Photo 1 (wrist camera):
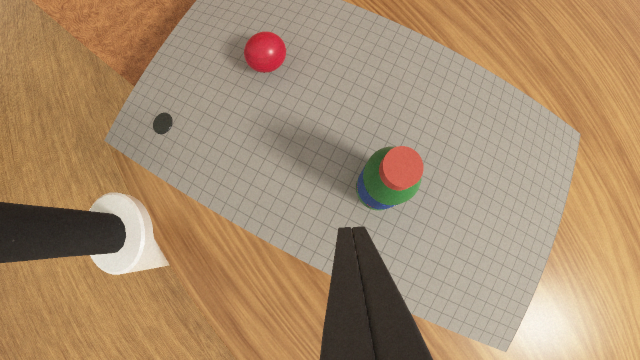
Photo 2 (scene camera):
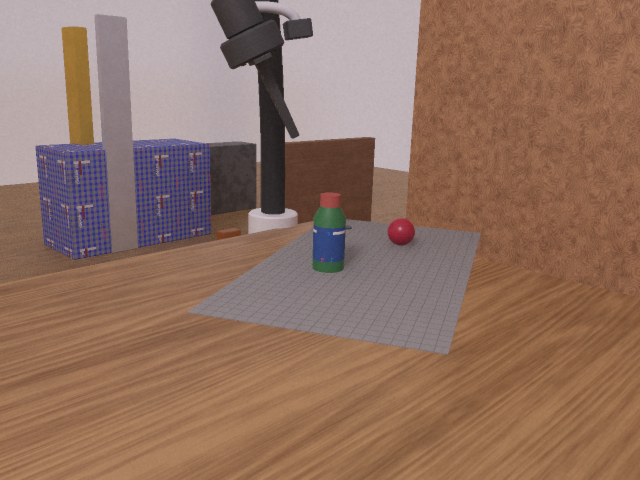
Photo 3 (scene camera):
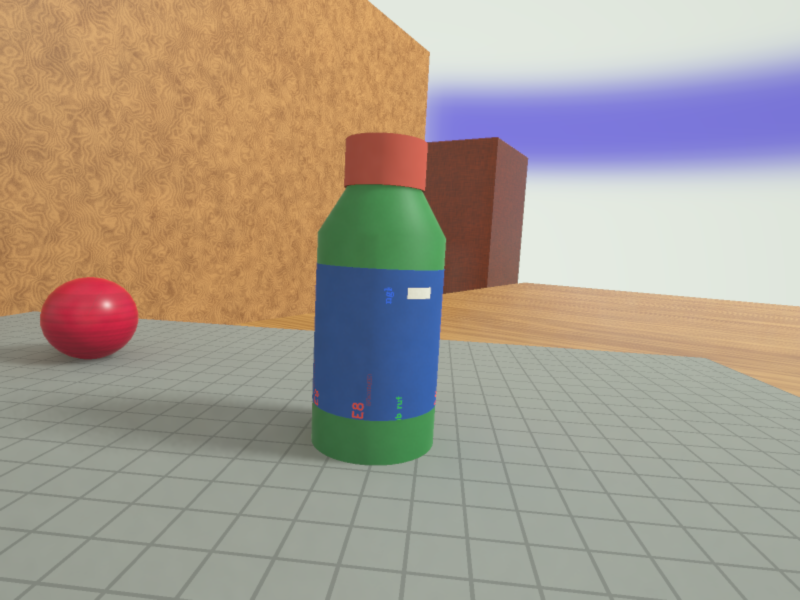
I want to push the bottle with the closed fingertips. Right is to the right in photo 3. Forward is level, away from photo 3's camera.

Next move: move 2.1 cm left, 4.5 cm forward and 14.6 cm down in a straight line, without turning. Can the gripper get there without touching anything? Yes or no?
Yes
